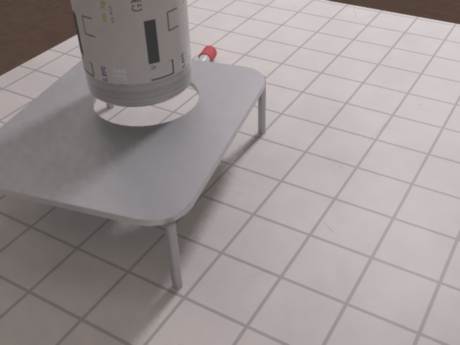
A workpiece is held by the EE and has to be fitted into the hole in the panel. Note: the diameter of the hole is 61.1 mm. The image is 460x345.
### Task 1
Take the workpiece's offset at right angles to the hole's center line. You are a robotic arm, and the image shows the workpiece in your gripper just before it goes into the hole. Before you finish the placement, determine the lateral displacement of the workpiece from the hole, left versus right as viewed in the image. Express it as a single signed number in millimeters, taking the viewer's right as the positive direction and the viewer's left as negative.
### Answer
-1.9 mm
